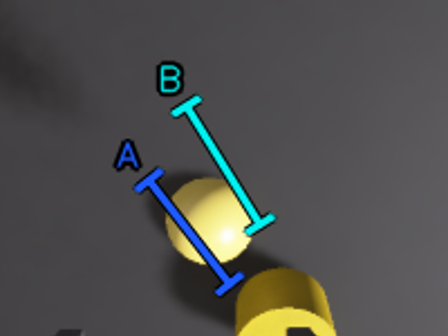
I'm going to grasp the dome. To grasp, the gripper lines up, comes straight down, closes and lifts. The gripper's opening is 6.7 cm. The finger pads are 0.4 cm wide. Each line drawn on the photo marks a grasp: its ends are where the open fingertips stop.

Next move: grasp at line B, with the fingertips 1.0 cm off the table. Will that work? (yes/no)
no
